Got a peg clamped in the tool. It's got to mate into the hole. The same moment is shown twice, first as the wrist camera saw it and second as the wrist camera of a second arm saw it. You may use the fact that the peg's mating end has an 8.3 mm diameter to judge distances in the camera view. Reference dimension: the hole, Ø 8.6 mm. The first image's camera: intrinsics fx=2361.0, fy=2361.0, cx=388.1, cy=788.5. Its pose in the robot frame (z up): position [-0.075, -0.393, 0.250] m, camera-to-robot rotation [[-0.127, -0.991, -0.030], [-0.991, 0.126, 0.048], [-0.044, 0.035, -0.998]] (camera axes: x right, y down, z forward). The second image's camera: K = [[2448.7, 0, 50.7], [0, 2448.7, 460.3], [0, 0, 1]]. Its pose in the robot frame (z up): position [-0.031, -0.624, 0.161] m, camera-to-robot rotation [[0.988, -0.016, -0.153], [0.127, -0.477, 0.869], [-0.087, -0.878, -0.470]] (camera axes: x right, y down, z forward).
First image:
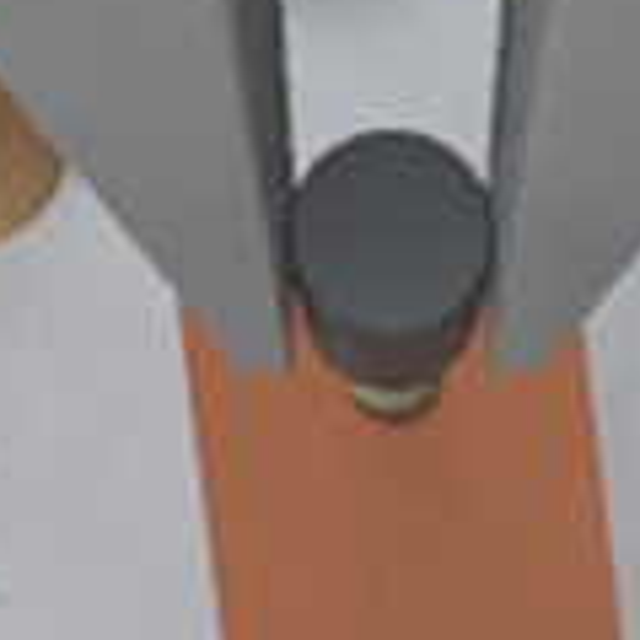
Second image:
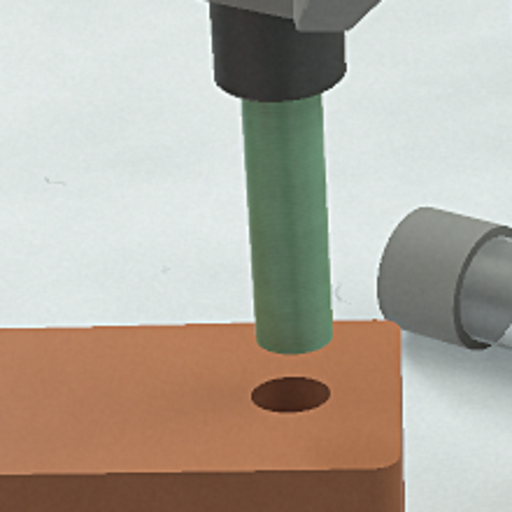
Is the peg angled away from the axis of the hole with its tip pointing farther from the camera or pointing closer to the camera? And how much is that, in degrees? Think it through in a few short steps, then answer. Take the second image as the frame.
If it were straight, the peg would be seen about 64° from end-on
It's seen about 62° from end-on
Its back end leans 64 - 62 = 2° closer to the camera, so its tip points farther from the camera
Answer: farther, 2°
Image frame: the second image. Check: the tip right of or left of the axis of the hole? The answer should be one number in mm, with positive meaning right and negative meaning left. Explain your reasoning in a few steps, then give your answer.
Tip at (294, 336), hole at (290, 394)
Gap along the axis ≈ 6.9 mm
Pushed straight in, it lands at (296, 393)
Its miss has a component of 6.3 px right
Scale that way ≈ 9.33 px/mm
Offset = 6.3 / 9.33 = 0.7 mm
Answer: +0.7
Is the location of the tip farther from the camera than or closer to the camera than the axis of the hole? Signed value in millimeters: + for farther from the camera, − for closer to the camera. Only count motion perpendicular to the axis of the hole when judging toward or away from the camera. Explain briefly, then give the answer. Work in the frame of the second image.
Tip at (294, 336), hole at (290, 394)
Gap along the axis ≈ 6.9 mm
Pushed straight in, it lands at (296, 393)
Its miss has a component of 0.4 px farther from the camera
Scale that way ≈ 4.2 px/mm
Offset = 0.4 / 4.2 = 0.1 mm
Answer: +0.1
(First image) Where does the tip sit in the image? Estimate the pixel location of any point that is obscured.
(390, 360)
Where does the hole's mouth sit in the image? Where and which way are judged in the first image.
(396, 378)
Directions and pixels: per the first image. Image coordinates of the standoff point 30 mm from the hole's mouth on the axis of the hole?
(380, 324)
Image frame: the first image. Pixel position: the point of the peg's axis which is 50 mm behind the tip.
(390, 246)
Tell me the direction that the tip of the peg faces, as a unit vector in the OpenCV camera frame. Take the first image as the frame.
[0.00, -0.04, 1.00]
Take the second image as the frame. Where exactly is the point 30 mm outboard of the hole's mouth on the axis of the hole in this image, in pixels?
(278, 132)
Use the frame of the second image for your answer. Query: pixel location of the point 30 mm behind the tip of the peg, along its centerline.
(279, 71)
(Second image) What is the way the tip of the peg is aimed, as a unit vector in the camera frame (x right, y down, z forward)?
[0.10, 0.86, 0.51]
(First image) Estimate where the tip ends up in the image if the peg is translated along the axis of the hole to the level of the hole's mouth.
(393, 371)
